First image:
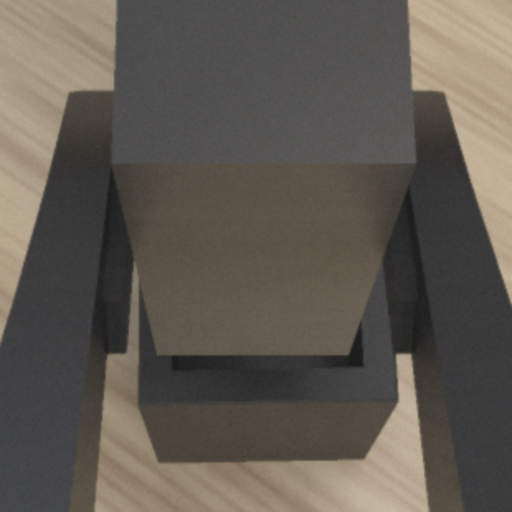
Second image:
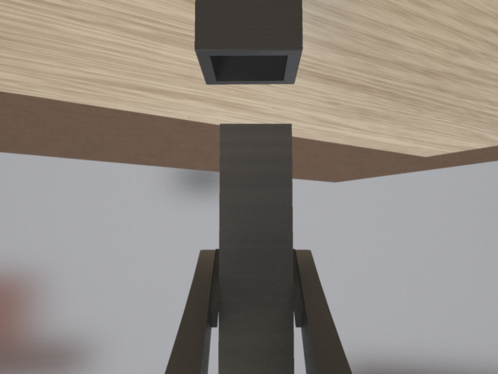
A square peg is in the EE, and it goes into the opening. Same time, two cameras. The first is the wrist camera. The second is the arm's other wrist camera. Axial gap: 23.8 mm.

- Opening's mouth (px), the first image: [265, 272]
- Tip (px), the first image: [252, 259]
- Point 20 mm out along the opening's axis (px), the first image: [267, 237]
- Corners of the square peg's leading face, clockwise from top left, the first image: [161, 168], [342, 168], [348, 355], [157, 355]
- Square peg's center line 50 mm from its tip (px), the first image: [257, 143]
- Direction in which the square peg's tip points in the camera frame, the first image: [0.00, 0.44, 0.90]
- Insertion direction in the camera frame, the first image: [0.00, 0.44, 0.90]
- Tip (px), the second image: [255, 131]
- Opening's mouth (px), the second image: [249, 69]
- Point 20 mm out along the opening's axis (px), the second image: [249, 123]
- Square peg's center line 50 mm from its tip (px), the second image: [255, 276]
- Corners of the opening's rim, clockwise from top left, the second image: [209, 55], [288, 55], [283, 80], [216, 81]
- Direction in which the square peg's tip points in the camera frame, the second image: [0.00, -0.99, 0.11]
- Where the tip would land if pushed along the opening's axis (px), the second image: [255, 65]
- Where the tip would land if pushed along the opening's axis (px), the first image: [250, 298]
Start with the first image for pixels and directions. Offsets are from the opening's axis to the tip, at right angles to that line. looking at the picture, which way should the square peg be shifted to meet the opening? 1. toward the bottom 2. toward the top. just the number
2
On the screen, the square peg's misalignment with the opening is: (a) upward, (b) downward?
(b) downward
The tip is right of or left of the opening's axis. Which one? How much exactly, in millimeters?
Left, 2.1 mm
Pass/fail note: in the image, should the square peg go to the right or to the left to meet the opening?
To the right
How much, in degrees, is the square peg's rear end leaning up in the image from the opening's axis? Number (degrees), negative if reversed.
0
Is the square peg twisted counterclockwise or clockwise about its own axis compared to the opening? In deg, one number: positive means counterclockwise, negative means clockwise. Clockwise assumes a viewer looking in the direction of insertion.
-1
